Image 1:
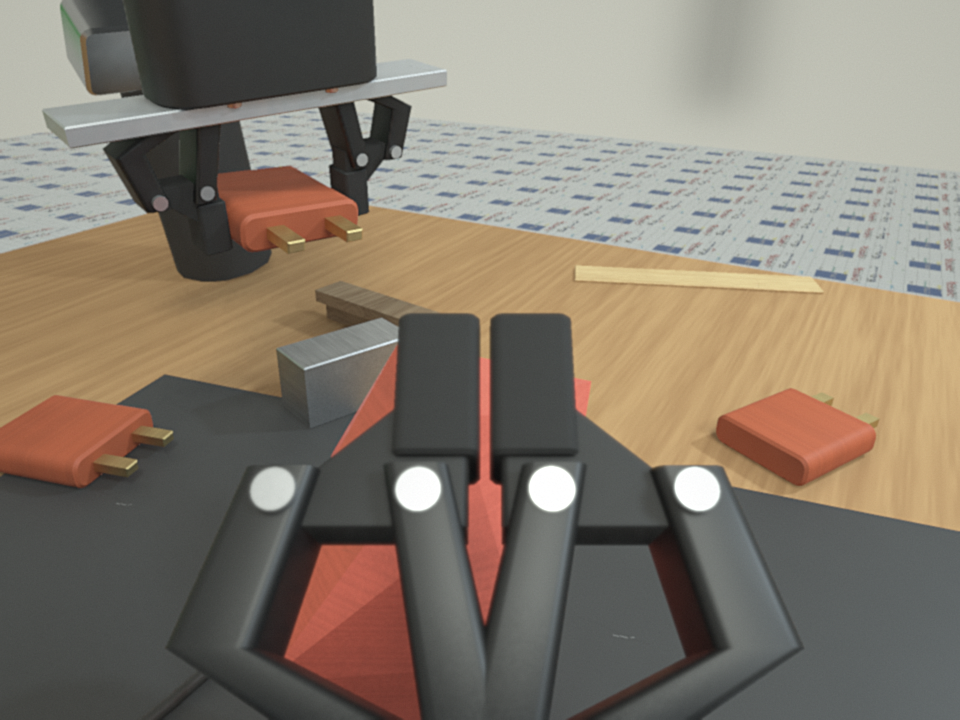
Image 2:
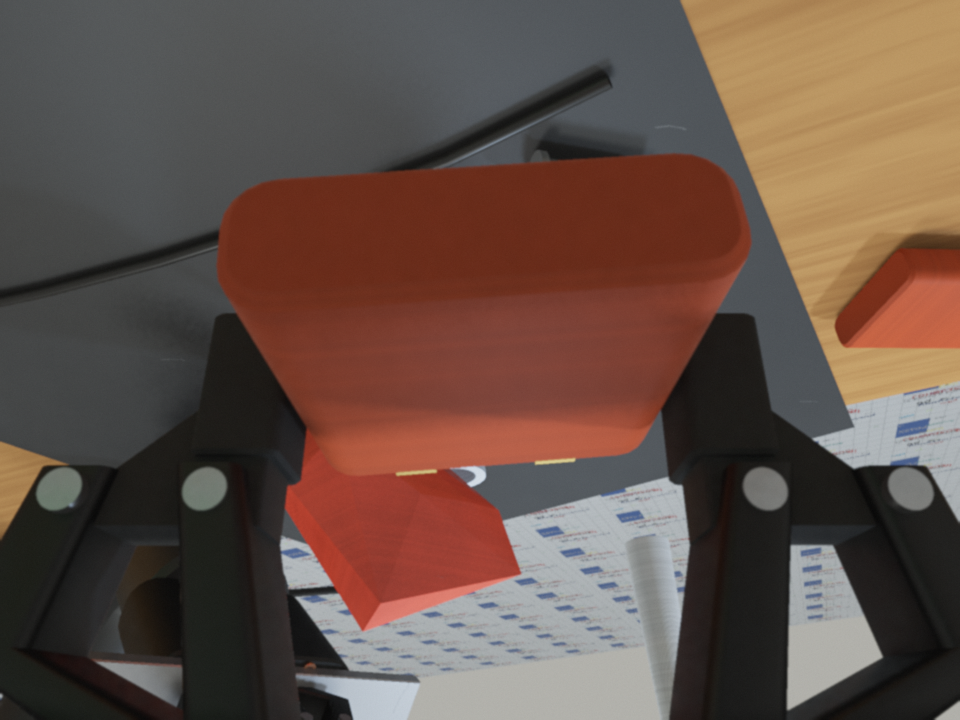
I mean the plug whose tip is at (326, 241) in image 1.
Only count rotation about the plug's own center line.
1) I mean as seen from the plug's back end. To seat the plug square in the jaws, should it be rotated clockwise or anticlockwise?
clockwise

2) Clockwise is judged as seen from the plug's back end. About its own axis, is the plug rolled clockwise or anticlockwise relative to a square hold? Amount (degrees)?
anticlockwise, 5 degrees

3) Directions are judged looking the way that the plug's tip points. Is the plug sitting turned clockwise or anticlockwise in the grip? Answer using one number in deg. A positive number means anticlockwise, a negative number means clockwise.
5

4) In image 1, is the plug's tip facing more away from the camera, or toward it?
toward
